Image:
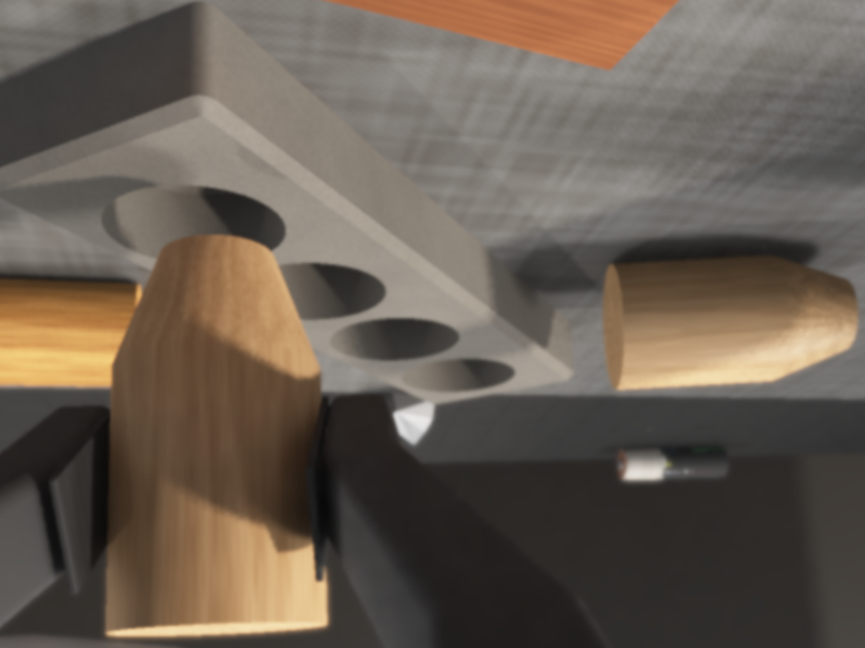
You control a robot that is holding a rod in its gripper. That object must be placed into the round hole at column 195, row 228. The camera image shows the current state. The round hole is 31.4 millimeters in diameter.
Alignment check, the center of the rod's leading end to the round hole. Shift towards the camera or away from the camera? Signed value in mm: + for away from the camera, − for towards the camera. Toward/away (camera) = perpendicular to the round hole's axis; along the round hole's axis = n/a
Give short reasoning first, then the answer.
Tip at [218, 259], round hole at [195, 228]
Gap along the axis ≈ 14.2 mm
Pushed straight in, it lands at [217, 175]
Its miss has a component of 54.6 px towards the camera
Scale that way ≈ 2.79 px/mm
Offset = 54.6 / 2.79 = 19.6 mm
Answer: 19.6
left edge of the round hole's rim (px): [101, 223]
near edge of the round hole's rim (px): [194, 185]
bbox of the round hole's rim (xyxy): [102, 185, 286, 264]
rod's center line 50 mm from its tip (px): [219, 583]
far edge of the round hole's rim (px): [196, 264]
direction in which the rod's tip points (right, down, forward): [-0.05, -0.98, 0.20]
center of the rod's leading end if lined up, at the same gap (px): [195, 304]
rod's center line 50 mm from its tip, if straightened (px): [219, 583]
